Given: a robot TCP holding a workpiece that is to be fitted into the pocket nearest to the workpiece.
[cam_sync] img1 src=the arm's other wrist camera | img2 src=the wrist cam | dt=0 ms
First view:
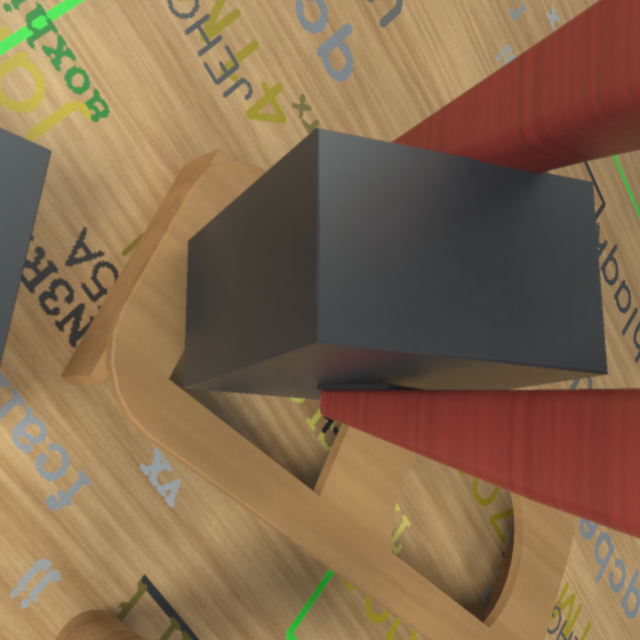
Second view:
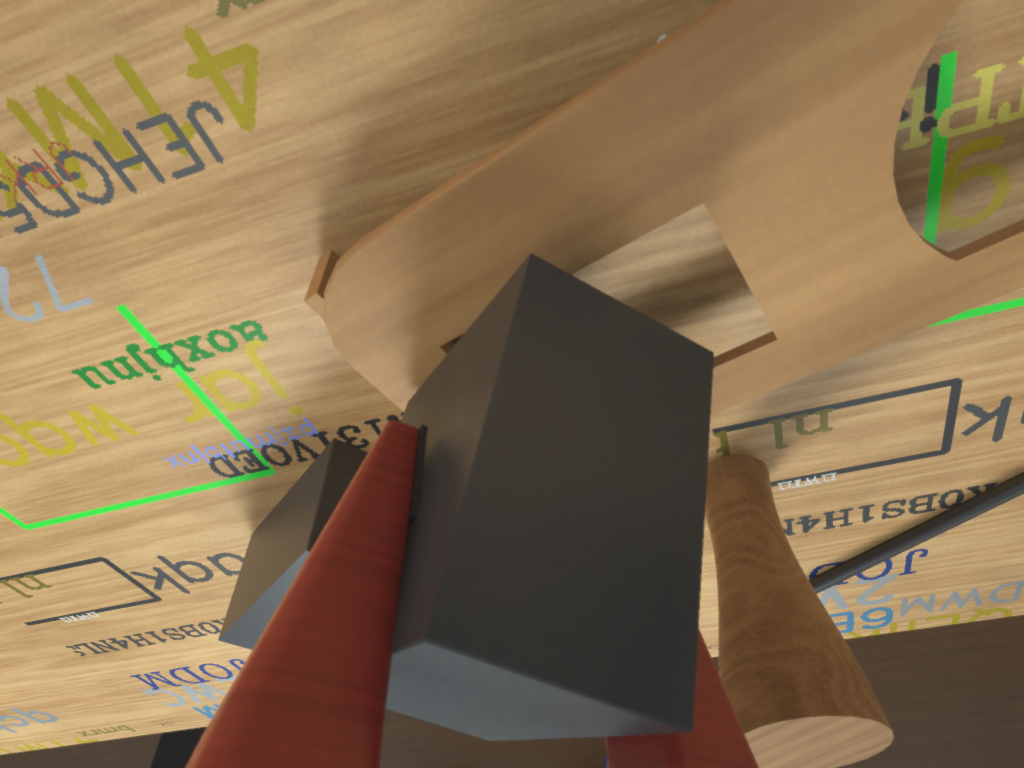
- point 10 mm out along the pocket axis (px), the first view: (312, 378)
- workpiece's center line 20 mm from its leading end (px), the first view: (350, 302)
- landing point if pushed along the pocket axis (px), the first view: (262, 329)
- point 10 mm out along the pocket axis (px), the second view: (614, 384)
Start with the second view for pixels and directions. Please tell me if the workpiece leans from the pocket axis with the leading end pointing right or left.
right
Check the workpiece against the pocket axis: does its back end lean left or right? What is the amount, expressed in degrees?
13.4° left
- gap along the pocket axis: 9.0 mm
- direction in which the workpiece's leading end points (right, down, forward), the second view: [0.21, -0.80, 0.56]
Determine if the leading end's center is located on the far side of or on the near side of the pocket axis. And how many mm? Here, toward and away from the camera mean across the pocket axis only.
1.9 mm to the near side
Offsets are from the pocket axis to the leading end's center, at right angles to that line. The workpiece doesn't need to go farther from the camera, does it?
Yes, it does.
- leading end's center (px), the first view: (293, 325)
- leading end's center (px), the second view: (541, 379)
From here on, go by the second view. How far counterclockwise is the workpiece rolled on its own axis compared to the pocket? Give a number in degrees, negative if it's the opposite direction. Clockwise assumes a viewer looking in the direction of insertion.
26.9
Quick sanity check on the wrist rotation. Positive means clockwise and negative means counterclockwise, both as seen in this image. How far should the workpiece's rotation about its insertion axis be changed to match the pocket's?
26.9°
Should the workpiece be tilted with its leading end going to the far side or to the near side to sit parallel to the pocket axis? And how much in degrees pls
9.5° to the far side
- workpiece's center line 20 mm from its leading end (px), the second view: (515, 492)
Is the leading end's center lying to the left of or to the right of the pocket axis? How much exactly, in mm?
11.2 mm left
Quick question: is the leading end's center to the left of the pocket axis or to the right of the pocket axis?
left
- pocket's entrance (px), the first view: (278, 379)
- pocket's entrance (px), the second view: (607, 343)
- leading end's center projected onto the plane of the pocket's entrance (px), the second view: (539, 341)
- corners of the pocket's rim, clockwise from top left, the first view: (233, 254), (368, 379), (319, 496), (168, 379)
